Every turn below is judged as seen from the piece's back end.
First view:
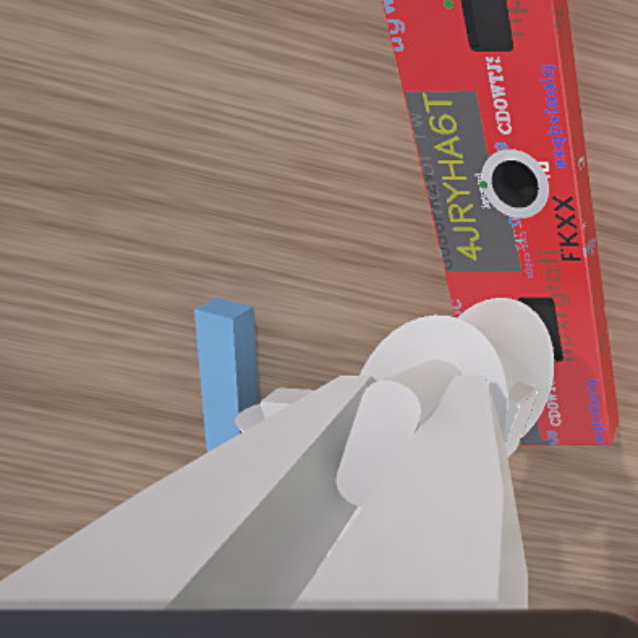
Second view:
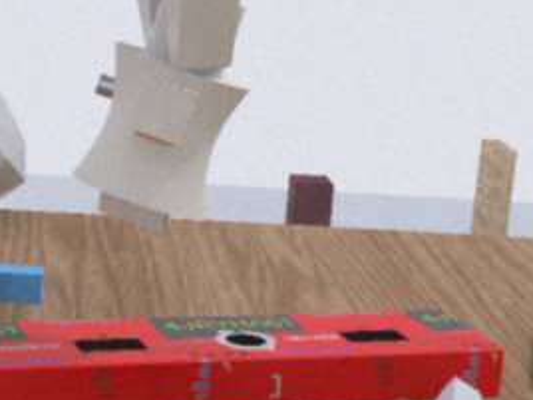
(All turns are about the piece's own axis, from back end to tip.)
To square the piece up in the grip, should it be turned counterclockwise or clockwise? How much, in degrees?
Counterclockwise, 25°
